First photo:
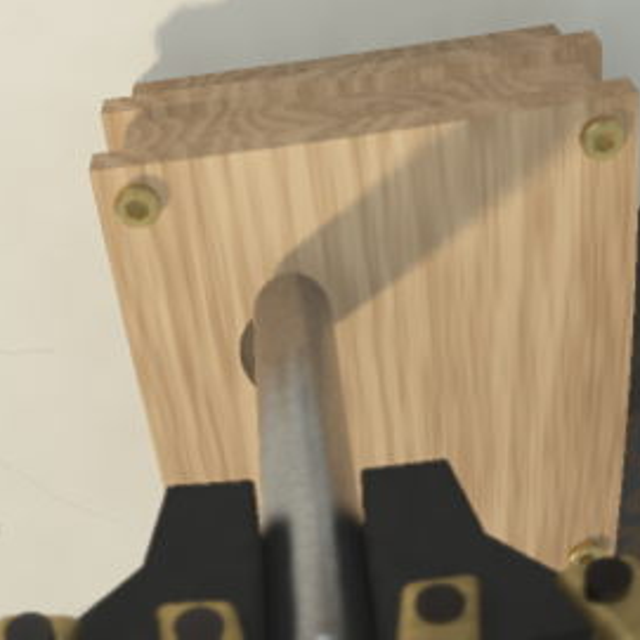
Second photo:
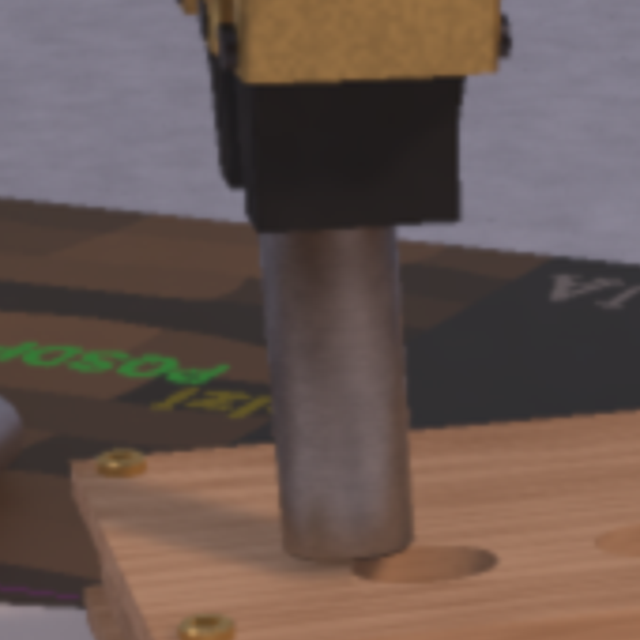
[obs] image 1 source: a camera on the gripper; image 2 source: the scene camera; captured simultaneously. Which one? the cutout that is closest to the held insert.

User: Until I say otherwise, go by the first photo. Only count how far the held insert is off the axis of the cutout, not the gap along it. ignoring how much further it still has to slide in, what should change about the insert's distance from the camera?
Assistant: make it farther
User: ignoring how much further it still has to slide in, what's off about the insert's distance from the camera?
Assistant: it's too close
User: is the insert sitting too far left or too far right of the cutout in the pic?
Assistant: too far right
